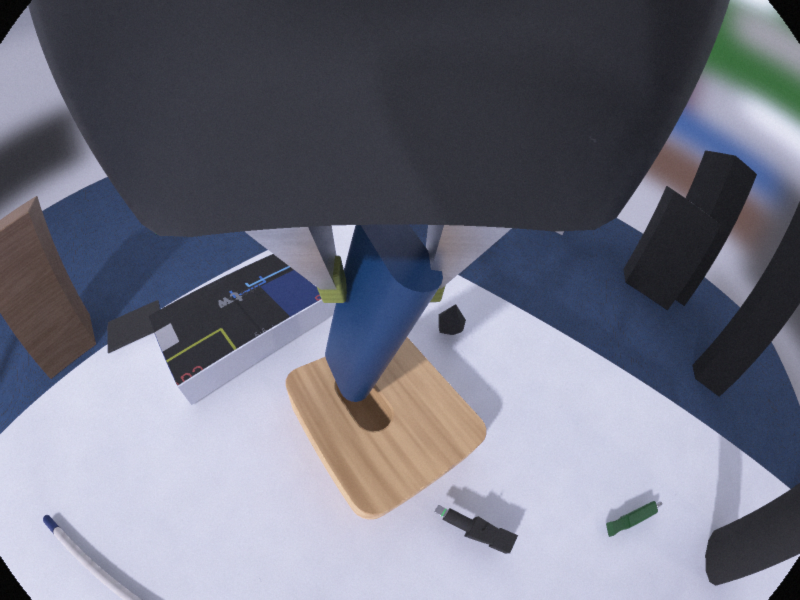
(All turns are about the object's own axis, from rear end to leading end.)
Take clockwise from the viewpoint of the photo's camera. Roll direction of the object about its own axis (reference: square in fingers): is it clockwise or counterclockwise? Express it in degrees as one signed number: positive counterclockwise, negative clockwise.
28
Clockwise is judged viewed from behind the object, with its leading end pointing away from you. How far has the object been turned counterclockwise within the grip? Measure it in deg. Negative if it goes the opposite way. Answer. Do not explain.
28
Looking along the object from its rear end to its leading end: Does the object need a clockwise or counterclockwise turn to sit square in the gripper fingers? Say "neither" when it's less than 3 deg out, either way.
clockwise
